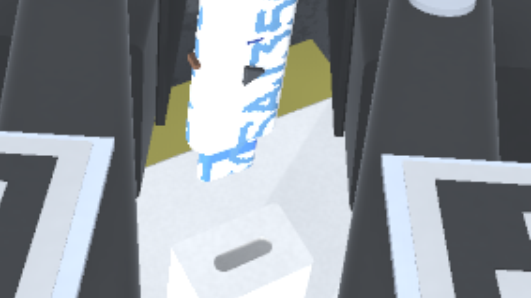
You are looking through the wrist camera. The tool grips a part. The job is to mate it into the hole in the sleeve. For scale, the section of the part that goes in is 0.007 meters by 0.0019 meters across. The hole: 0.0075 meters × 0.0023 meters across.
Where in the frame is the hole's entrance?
(243, 254)

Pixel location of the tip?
(225, 168)

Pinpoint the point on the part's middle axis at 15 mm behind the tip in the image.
(237, 80)

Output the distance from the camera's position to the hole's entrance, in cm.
14.3 cm

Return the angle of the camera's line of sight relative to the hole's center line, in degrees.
34°

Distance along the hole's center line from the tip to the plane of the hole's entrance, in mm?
9.2 mm

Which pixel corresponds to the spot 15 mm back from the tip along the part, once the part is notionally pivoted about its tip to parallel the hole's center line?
(237, 80)

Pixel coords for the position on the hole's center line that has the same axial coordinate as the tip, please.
(251, 205)

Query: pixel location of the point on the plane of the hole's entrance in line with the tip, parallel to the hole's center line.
(218, 217)

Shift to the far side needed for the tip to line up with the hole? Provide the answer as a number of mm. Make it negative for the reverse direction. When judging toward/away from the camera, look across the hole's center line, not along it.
-4.4

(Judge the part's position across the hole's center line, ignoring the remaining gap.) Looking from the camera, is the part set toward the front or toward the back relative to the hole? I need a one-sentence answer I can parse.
It is set toward the back.

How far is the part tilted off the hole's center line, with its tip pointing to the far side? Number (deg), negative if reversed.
0

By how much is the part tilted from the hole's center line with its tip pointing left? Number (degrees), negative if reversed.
0

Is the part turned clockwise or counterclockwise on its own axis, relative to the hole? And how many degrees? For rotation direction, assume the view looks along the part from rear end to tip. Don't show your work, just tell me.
Clockwise, 3°

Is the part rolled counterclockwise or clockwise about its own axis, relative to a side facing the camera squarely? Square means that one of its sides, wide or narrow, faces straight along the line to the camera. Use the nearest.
Counterclockwise

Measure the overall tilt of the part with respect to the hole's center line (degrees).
0°
